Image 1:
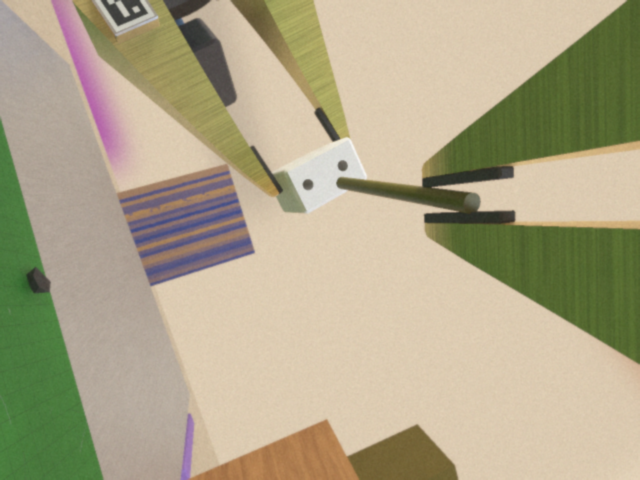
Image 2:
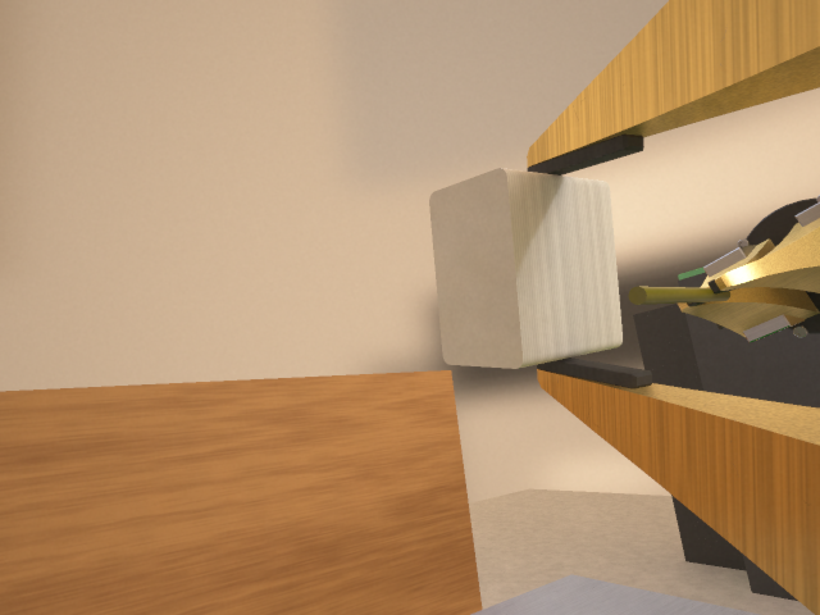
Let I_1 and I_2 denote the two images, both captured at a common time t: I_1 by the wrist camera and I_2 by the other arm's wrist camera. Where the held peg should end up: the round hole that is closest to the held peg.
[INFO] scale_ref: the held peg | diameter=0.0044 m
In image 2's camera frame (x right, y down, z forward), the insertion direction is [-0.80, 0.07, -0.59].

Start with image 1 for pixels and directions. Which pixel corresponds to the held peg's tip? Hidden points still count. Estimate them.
(341, 182)
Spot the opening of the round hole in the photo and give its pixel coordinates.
(308, 184)
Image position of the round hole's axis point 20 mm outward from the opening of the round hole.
(327, 182)
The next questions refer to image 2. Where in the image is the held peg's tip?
(637, 295)
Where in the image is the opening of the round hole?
(582, 314)
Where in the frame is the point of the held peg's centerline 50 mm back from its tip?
(709, 294)
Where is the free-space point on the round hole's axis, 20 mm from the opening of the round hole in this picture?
(634, 307)
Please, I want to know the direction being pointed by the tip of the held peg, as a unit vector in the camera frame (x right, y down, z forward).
[-0.74, 0.02, -0.67]
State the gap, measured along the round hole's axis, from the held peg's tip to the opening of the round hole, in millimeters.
25.3 mm
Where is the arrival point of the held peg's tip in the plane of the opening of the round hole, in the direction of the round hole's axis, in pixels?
(572, 302)
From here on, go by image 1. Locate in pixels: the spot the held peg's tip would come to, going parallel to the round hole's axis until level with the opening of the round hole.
(315, 186)
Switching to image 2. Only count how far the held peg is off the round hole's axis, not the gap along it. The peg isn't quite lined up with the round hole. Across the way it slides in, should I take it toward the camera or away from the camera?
toward
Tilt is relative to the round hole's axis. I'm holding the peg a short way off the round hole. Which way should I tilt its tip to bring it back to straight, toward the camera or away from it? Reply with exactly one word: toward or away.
away
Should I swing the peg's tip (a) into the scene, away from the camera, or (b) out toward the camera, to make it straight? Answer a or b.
a
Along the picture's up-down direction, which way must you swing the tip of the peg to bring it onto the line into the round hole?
Downward
